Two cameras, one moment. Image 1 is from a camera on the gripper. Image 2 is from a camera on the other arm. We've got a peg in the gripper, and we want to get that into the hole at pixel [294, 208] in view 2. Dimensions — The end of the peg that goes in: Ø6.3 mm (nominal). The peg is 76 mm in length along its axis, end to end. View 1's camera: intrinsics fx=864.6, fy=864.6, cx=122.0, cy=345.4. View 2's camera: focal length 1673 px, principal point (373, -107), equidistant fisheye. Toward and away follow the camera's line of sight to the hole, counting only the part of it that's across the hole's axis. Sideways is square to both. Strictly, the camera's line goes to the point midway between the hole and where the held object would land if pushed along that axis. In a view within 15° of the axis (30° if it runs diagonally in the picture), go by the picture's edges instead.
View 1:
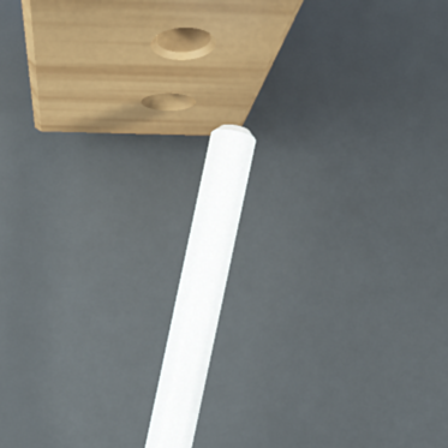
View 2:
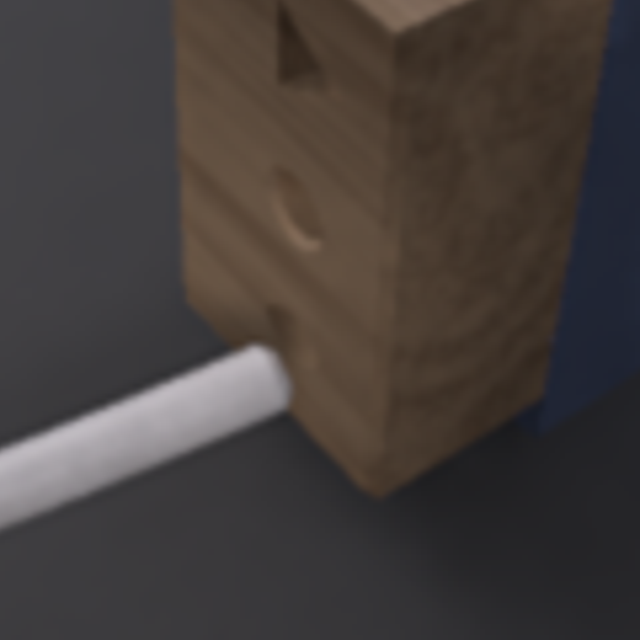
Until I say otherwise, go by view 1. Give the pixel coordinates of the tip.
(235, 129)

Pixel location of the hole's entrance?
(183, 44)

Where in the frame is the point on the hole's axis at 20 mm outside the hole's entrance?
(184, 191)

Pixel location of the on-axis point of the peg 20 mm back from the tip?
(206, 268)

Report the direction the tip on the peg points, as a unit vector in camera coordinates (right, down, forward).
[0.21, -0.98, 0.02]

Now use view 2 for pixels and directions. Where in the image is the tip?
(281, 372)

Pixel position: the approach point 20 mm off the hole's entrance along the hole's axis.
(105, 301)

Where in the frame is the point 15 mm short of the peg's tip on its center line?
(128, 438)

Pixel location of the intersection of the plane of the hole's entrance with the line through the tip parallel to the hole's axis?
(347, 336)

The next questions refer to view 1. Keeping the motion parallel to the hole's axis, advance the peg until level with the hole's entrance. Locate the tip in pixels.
(234, 79)

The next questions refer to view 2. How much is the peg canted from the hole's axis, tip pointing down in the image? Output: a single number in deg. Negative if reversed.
4.4

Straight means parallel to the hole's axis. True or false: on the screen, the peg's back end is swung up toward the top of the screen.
True

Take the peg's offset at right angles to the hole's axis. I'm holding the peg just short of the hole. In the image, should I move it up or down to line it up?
up

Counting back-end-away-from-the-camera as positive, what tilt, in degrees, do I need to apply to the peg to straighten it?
-13.3 degrees

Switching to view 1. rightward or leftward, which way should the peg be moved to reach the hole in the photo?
leftward

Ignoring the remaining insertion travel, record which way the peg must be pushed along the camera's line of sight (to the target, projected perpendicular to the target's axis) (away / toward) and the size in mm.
Toward, 11.1 mm

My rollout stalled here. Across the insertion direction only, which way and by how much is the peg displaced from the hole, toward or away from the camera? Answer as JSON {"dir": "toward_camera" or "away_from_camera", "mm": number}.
{"dir": "away_from_camera", "mm": 11.1}
